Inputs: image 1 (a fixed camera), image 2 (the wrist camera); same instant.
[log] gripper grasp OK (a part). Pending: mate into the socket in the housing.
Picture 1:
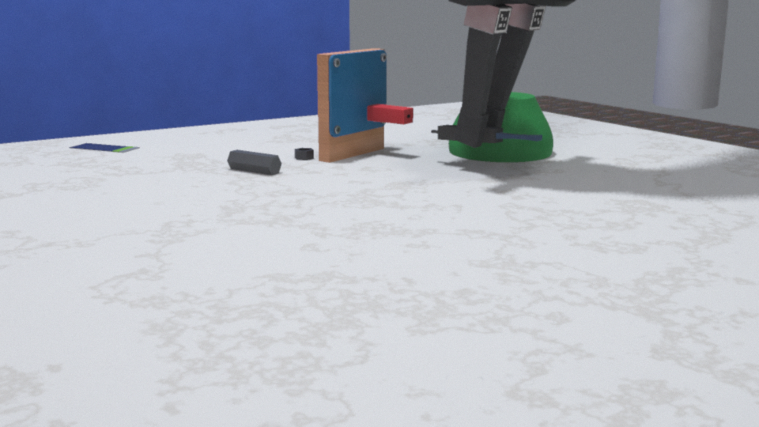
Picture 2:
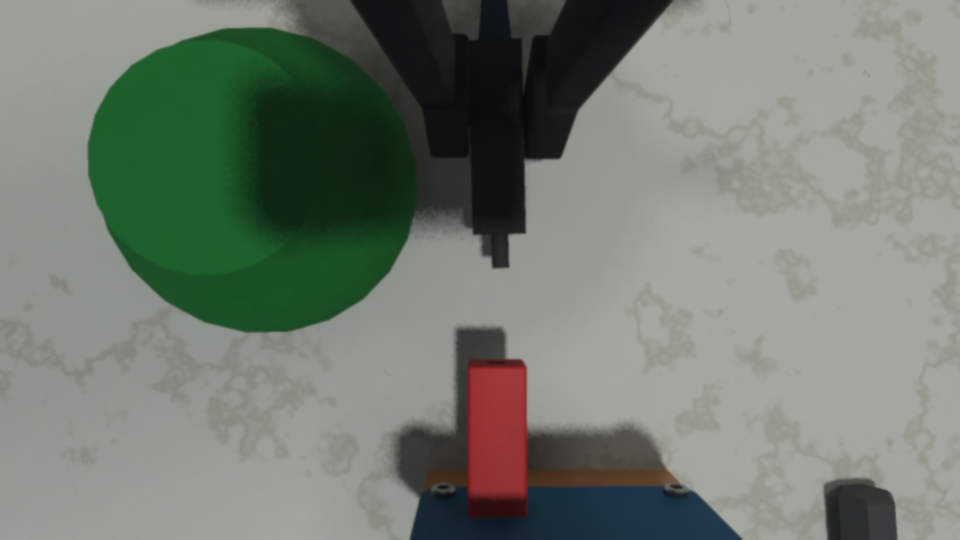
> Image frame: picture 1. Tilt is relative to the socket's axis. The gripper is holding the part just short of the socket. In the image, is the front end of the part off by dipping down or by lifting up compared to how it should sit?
down
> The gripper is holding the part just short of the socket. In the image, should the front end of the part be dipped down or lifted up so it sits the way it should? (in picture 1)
up
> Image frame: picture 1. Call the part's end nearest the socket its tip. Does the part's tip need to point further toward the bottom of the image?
No
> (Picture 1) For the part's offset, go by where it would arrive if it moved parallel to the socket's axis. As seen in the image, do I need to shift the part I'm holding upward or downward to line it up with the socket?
upward
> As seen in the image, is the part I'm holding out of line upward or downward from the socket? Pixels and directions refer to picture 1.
downward
